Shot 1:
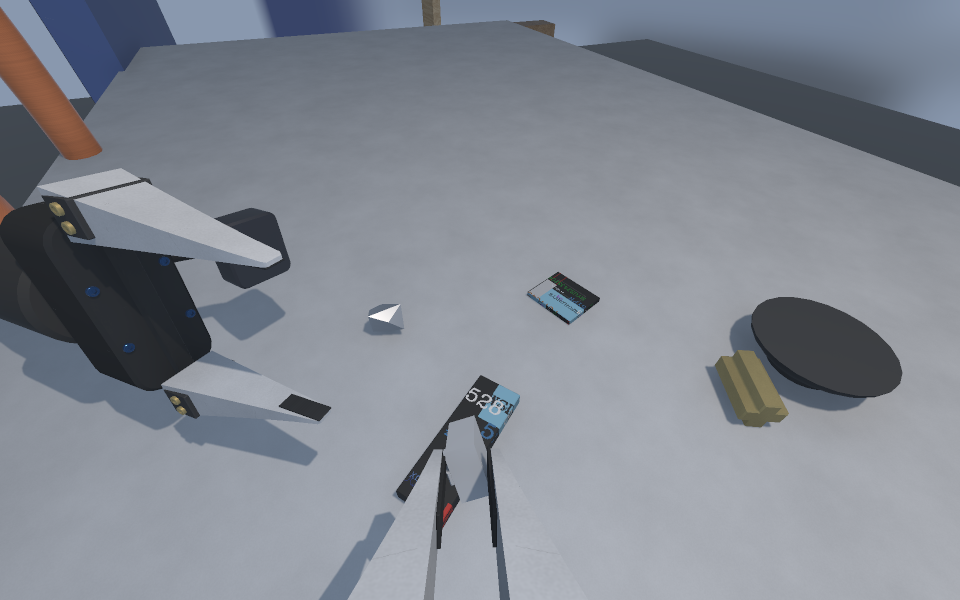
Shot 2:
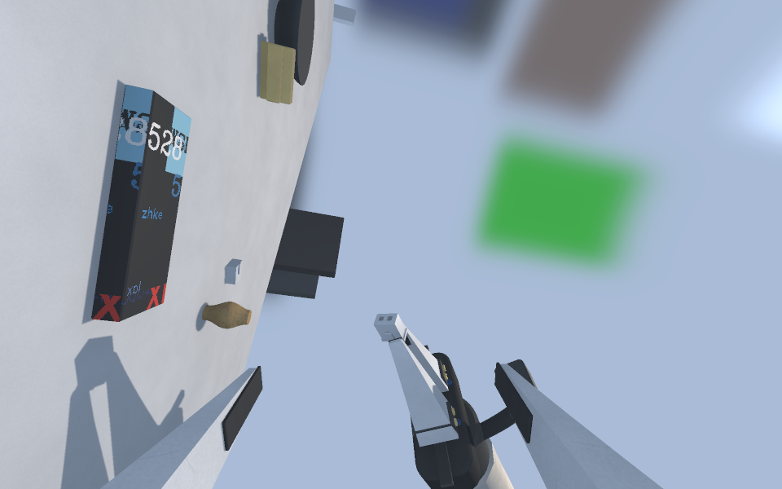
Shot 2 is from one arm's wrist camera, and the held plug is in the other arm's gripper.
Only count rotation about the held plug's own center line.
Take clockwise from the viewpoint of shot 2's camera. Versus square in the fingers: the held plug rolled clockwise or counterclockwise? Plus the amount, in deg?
clockwise, 18°
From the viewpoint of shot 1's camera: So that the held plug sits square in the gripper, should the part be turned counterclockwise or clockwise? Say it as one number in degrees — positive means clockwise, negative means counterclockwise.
18
